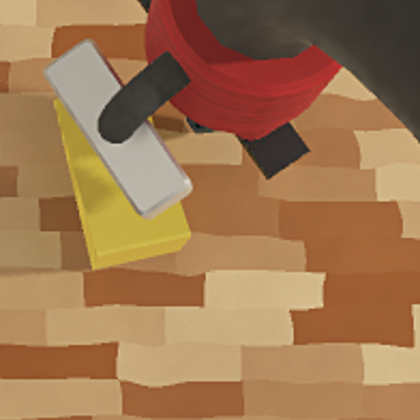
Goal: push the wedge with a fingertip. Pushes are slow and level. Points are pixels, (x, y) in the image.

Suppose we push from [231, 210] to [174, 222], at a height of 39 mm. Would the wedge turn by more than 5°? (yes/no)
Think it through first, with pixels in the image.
In the image, it goes mostly left.
The center of mass is at [124, 194]. Projected to the push's height, it's at [127, 185].
The push's line passes below the center of mass.
Pushing left, below the center of mass, turns it clockwise.
Answer: yes
